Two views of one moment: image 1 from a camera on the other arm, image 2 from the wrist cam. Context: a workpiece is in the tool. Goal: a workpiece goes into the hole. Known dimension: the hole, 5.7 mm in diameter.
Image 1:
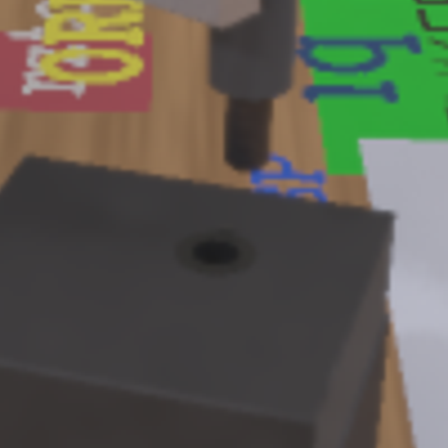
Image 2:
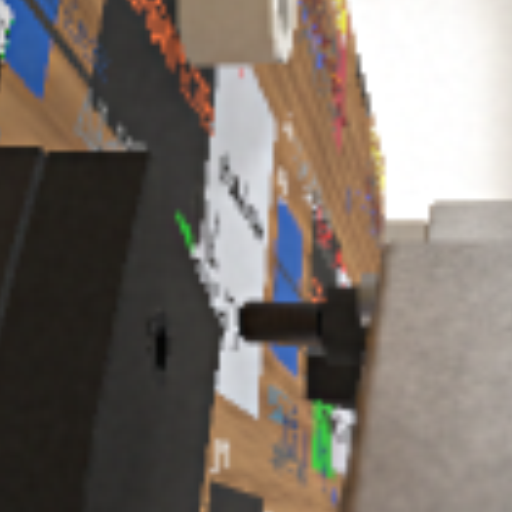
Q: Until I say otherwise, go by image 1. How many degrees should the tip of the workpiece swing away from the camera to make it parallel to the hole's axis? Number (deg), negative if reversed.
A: 0
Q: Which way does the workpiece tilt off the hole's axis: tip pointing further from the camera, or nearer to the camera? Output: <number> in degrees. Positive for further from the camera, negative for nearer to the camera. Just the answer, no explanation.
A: 0
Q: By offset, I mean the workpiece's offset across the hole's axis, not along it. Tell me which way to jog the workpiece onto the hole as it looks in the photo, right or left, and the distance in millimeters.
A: Left, 3.2 millimeters
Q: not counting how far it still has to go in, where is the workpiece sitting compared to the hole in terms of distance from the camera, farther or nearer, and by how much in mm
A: farther, 2.2 mm
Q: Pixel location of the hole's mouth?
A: (215, 253)
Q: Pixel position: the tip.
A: (246, 164)
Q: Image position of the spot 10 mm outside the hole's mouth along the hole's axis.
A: (218, 179)
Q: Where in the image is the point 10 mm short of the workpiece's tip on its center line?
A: (250, 88)
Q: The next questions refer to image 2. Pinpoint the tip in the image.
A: (241, 322)
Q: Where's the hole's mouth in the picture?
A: (161, 348)
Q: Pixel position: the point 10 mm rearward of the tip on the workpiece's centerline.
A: (319, 323)
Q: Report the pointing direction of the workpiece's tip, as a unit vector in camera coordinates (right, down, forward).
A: [-1.00, 0.00, -0.01]
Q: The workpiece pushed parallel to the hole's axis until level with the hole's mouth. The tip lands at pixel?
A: (158, 319)
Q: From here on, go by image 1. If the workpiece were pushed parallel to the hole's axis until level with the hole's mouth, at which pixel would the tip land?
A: (242, 244)
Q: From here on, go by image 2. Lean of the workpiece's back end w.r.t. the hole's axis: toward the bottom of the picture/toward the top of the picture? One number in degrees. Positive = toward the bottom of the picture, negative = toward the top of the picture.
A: 0
